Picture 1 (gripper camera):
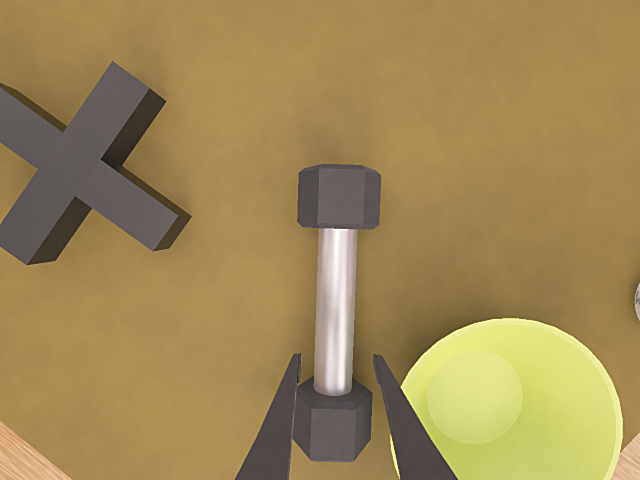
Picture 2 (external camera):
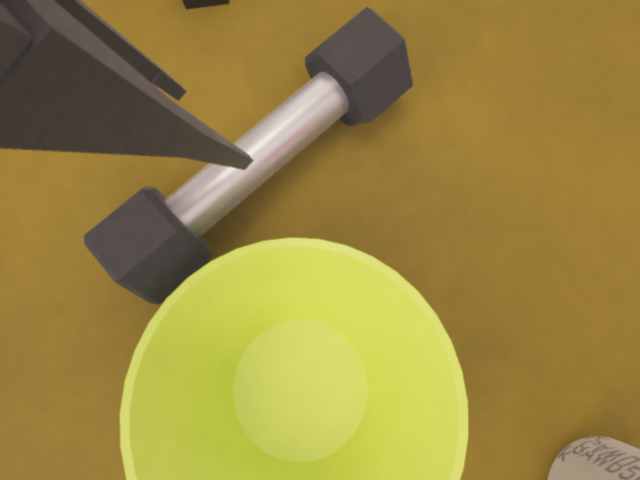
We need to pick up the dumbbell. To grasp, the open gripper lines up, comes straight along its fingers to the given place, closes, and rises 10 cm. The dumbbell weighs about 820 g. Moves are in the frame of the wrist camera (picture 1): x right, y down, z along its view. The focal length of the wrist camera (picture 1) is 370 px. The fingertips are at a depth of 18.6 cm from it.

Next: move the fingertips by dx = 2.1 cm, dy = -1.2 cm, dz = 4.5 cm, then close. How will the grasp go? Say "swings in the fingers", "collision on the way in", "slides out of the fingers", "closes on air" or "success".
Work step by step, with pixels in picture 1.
Open fingertips: [338, 315] and [395, 315]
Their height above the table: 2.1 cm
Way in: a finger hits the dumbbell at [335, 329].
Answer: collision on the way in

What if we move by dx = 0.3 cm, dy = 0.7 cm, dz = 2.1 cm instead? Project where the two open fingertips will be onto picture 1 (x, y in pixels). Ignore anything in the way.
[308, 358] and [372, 359]

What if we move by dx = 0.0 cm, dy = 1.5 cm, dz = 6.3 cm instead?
[306, 349] and [359, 350]

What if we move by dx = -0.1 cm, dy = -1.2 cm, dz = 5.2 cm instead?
[304, 312] and [360, 313]

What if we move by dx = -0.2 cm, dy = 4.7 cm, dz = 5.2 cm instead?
[301, 404] and [357, 405]
